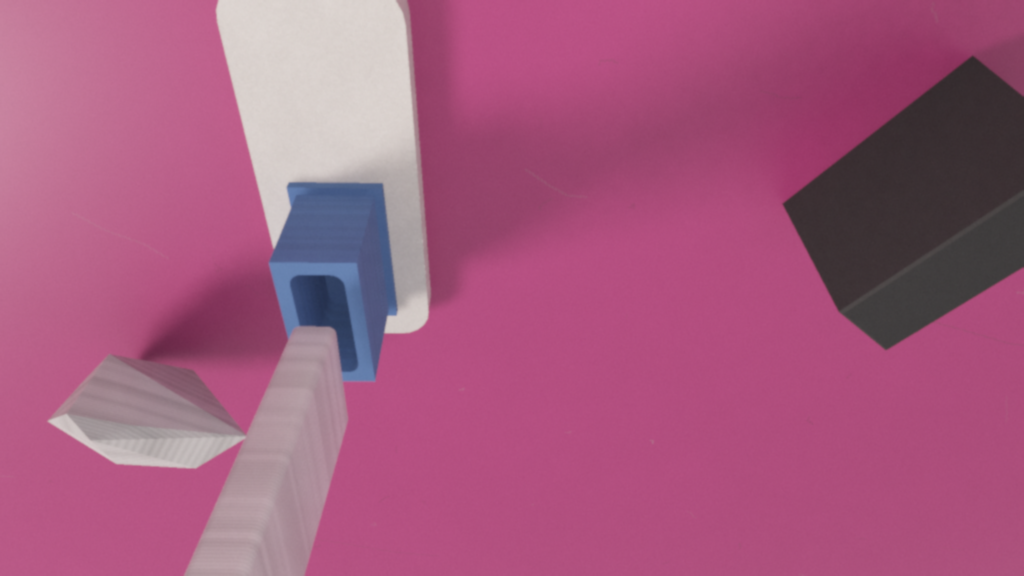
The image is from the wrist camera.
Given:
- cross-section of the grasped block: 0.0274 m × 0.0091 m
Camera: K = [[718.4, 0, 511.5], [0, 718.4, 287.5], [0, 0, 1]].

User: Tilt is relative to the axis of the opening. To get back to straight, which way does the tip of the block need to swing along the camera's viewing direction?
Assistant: Toward the camera
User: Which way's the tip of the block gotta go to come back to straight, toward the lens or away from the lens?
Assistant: Toward
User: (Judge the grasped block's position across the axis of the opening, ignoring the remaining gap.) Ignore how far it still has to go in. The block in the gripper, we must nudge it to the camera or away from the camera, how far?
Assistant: To the camera, 5.3 mm.
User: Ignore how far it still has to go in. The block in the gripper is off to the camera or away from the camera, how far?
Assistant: Away from the camera, 5.3 mm.
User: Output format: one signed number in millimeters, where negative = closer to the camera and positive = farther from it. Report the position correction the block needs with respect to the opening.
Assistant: -5.3
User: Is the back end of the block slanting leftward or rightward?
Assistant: It slants leftward.
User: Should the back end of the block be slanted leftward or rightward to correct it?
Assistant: It should be slanted rightward.
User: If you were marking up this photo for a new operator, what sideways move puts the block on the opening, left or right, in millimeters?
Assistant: Left, 2.0 mm
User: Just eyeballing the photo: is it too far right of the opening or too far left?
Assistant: It's too far right.
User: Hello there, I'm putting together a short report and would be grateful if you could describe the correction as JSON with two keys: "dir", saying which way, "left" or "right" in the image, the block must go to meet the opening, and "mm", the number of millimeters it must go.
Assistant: {"dir": "left", "mm": 2.0}
